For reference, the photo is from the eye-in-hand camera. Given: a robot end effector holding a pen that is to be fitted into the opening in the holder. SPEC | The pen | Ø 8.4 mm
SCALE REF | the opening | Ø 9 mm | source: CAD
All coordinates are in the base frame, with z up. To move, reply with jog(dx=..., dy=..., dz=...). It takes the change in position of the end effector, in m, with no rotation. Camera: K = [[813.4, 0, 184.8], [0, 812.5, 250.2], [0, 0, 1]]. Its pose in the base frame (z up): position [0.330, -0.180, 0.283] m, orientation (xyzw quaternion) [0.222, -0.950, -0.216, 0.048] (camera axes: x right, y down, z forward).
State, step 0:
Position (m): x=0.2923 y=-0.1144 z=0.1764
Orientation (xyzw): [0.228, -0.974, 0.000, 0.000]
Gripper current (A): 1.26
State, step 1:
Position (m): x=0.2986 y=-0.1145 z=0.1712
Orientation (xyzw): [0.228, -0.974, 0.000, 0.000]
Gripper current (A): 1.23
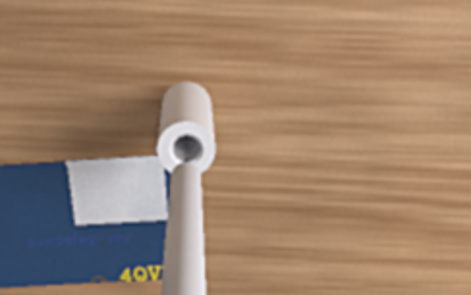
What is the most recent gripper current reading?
1.23 A
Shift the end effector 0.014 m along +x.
jog(dx=0.0140, dy=0.0000, dz=0.0000)
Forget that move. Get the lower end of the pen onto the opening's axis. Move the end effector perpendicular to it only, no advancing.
jog(dx=-0.0004, dy=0.0008, dz=0.0000)
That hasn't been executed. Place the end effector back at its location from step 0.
jog(dx=-0.0063, dy=0.0001, dz=0.0052)
